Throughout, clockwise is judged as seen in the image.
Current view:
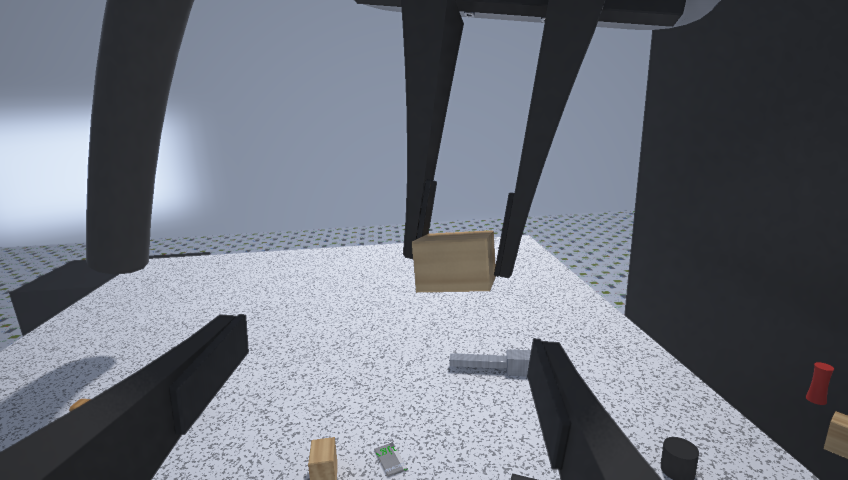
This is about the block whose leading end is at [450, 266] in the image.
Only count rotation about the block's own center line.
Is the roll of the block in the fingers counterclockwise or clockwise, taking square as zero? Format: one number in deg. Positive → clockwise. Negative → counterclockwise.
-13
